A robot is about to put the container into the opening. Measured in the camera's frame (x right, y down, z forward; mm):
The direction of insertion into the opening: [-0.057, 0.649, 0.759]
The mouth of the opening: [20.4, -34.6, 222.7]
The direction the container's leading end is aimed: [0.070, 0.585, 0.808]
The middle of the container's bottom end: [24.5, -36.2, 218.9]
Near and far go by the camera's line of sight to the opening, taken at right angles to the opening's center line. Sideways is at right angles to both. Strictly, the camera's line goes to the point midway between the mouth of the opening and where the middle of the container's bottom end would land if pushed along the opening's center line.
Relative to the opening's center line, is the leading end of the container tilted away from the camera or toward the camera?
away

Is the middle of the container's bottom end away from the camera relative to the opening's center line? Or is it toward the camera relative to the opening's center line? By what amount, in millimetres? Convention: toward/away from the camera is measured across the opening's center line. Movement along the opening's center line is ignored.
0.5 mm toward

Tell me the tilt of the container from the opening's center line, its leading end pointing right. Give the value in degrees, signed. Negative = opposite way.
6

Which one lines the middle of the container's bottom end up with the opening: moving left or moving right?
left
